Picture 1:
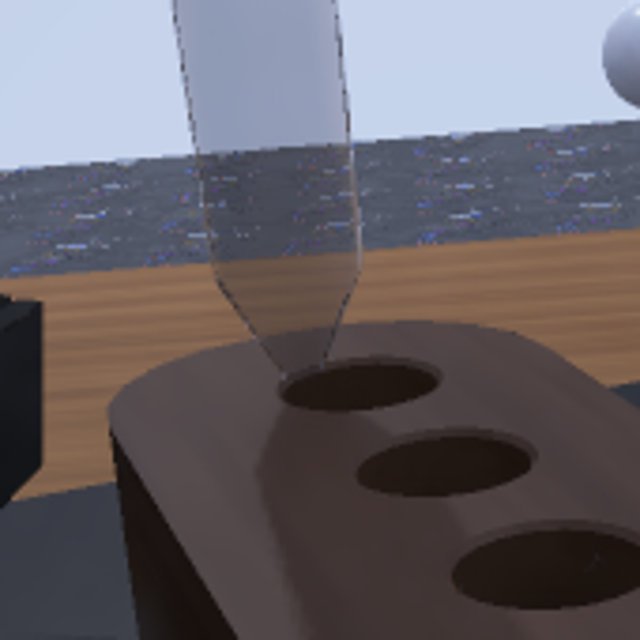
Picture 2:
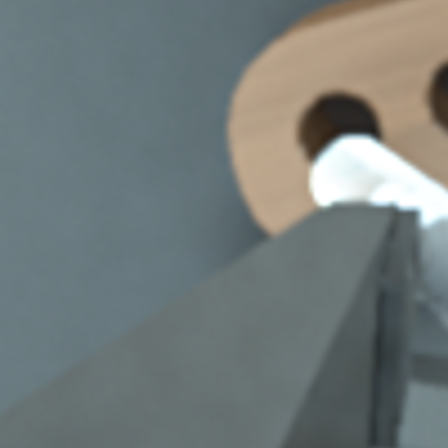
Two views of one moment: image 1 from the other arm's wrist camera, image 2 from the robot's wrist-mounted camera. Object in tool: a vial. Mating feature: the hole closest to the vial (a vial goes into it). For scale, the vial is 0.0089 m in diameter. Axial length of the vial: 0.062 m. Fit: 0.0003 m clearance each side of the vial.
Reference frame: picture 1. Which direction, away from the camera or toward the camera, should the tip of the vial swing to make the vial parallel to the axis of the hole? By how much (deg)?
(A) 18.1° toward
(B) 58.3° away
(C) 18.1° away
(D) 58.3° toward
A
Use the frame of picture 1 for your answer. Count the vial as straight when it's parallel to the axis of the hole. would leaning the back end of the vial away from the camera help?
yes
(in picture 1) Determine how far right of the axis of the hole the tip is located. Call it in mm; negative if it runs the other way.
-3.5
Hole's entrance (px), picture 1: [359, 382]
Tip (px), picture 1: [302, 373]
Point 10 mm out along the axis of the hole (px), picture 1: [344, 225]
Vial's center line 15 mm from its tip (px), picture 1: [275, 161]
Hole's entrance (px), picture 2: [340, 134]
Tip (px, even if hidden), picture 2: [338, 165]
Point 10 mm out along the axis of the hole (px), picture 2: [332, 149]
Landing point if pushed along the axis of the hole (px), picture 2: [338, 164]
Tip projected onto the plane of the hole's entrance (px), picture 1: [303, 386]
